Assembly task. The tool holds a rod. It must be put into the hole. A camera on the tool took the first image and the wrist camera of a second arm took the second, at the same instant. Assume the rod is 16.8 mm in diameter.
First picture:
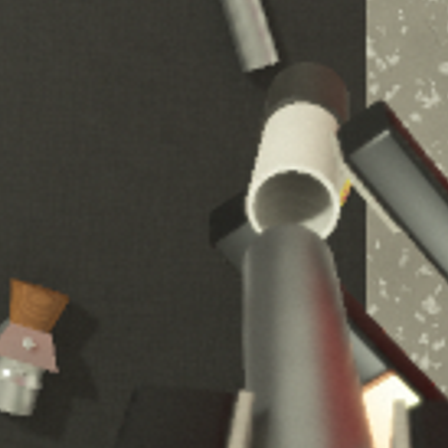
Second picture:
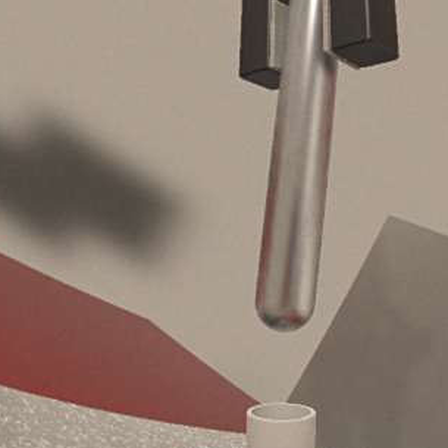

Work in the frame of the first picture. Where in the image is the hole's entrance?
(292, 207)

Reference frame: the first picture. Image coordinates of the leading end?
(286, 251)

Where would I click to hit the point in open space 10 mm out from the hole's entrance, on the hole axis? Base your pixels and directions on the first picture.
(290, 225)

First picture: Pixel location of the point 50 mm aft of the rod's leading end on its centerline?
(300, 369)

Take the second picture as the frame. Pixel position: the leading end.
(281, 331)

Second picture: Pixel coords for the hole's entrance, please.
(281, 411)

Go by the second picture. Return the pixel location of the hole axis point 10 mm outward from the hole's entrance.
(281, 378)

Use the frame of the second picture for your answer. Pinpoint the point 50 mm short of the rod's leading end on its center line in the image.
(300, 154)

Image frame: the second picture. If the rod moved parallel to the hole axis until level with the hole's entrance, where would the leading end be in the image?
(281, 411)

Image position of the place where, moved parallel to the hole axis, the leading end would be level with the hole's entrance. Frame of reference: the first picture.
(293, 207)

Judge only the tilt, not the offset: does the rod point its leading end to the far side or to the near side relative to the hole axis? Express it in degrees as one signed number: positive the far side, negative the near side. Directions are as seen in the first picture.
3

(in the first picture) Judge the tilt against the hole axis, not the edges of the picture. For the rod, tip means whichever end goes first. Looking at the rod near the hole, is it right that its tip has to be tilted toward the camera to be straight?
Yes

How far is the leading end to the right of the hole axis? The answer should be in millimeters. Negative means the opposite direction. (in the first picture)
0.0

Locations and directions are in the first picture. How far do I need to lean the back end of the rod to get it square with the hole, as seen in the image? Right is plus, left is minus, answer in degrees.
-5°

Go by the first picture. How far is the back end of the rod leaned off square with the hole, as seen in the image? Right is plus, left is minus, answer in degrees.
5°

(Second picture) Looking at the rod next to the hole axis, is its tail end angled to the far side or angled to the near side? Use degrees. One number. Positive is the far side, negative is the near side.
-2

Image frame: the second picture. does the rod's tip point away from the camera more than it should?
yes
